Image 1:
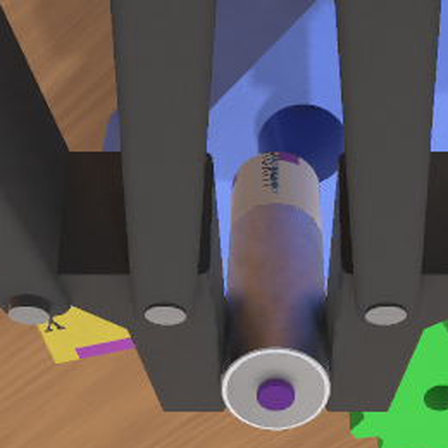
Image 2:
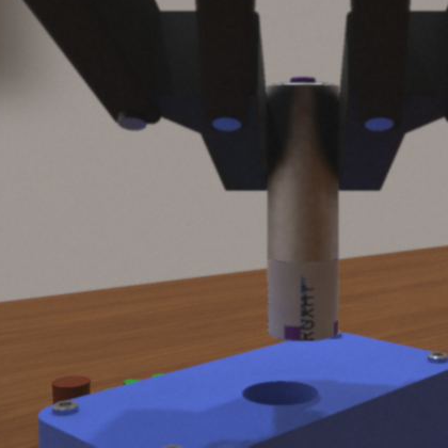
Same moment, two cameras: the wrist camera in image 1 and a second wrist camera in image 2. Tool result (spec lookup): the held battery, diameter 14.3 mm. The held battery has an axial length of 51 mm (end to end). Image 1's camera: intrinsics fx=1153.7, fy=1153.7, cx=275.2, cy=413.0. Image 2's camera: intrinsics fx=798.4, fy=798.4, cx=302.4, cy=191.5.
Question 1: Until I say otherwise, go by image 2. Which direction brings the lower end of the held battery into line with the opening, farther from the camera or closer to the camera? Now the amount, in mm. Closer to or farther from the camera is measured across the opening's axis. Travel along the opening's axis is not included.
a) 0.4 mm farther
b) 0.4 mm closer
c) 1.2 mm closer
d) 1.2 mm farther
c
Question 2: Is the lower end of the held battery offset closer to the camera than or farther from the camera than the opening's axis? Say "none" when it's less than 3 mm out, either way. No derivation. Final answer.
none
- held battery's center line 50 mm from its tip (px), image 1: (275, 391)
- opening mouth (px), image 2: (280, 392)
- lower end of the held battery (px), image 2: (302, 333)
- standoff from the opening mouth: 11.8 mm
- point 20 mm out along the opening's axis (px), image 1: (304, 210)
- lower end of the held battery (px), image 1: (275, 189)
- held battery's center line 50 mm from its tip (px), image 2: (302, 84)
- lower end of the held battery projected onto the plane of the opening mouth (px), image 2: (302, 390)
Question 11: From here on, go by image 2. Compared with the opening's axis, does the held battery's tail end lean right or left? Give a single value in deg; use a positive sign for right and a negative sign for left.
0
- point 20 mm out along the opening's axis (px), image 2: (280, 294)
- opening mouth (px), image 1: (302, 146)
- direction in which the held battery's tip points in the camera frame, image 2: [0.00, 1.00, 0.07]
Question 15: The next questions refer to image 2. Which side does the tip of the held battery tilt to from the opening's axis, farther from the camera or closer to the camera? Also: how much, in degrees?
0 degrees
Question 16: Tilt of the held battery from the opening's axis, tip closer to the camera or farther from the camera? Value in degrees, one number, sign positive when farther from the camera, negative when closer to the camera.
0
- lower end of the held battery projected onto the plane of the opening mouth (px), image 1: (275, 152)
